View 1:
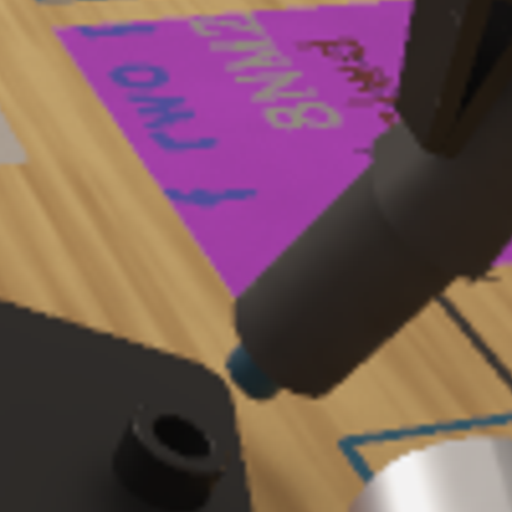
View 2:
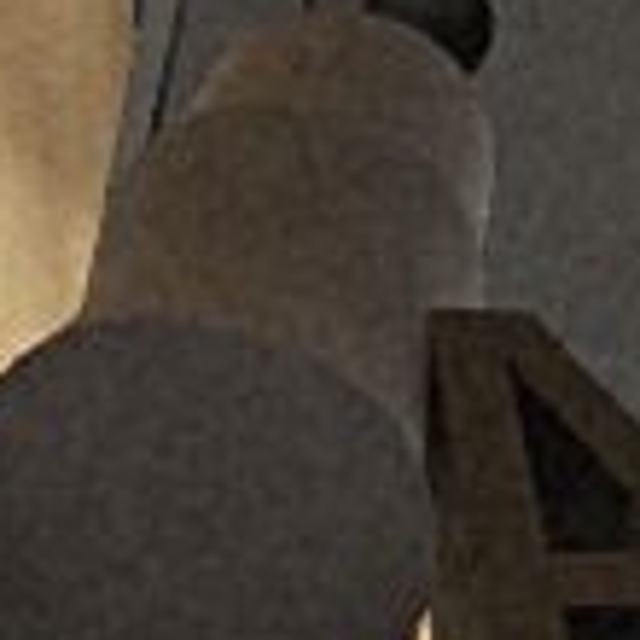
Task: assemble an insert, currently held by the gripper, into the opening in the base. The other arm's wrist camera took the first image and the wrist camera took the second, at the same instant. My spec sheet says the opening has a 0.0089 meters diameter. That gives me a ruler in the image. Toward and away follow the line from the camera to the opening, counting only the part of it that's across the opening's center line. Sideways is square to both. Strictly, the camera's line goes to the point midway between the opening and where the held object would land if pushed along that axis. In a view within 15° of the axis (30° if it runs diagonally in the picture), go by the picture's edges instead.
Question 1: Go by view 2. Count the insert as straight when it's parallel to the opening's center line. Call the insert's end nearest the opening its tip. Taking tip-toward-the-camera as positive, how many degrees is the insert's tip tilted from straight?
-13.5 degrees
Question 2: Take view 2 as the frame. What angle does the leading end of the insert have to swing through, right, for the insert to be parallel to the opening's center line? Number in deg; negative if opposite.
-7.4
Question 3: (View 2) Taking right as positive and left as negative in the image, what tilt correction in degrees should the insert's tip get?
-7.4°
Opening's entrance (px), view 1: (182, 436)
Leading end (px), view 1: (249, 377)
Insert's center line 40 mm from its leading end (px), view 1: (454, 182)
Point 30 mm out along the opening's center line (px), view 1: (278, 261)
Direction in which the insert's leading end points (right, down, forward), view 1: [-0.53, 0.50, 0.68]
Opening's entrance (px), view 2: (423, 33)
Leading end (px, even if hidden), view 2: (353, 123)
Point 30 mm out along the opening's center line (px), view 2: (463, 284)
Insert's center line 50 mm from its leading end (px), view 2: (226, 458)
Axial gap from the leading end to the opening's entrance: 11.6 mm
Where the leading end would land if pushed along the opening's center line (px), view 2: (344, 35)
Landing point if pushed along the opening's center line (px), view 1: (213, 441)
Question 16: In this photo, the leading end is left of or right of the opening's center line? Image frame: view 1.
Right
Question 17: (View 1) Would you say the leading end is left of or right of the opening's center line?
Right
